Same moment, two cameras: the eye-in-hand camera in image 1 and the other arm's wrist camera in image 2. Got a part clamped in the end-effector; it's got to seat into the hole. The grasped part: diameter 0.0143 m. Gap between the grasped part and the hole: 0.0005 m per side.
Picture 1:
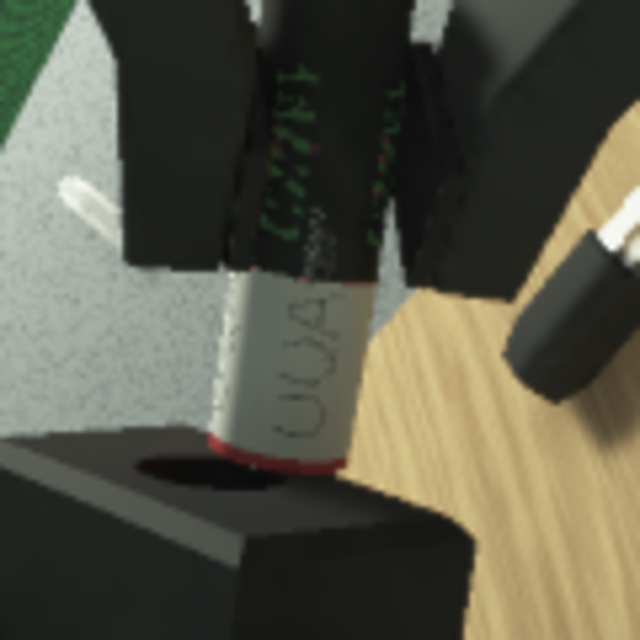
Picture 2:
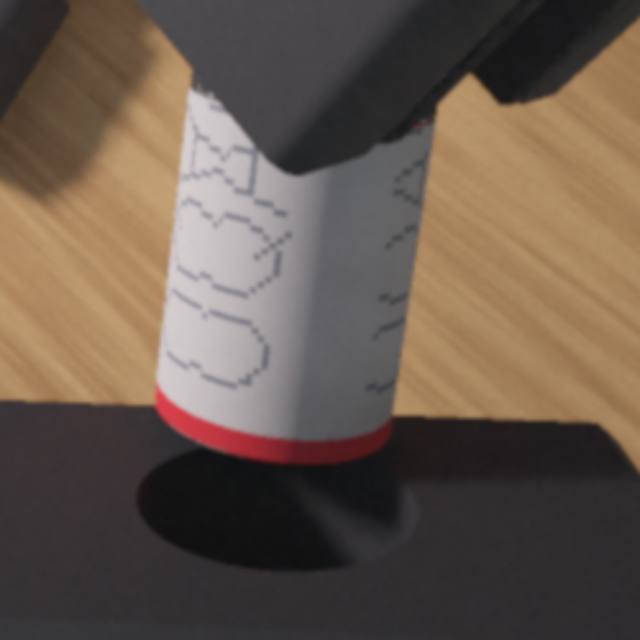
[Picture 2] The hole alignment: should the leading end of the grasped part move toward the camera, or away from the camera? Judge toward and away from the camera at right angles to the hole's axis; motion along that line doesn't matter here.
Toward
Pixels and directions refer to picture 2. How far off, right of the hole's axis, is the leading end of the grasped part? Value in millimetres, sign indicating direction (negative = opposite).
0
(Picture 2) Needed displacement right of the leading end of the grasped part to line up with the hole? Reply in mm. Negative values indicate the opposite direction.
0
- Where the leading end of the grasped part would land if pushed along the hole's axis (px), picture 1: (277, 466)
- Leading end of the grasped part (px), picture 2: (271, 416)
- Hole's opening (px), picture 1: (211, 471)
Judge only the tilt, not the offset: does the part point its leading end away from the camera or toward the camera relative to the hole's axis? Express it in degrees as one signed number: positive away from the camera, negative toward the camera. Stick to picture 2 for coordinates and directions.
0
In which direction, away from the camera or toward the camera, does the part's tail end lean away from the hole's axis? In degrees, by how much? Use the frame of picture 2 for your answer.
0°
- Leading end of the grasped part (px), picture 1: (278, 455)
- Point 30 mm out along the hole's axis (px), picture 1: (232, 166)
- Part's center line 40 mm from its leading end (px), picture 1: (331, 62)
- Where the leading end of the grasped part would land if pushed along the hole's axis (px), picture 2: (270, 434)
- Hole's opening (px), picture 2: (276, 499)
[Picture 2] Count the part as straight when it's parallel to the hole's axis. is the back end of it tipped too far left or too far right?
right
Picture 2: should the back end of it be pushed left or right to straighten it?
left
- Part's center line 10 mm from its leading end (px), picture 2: (291, 257)
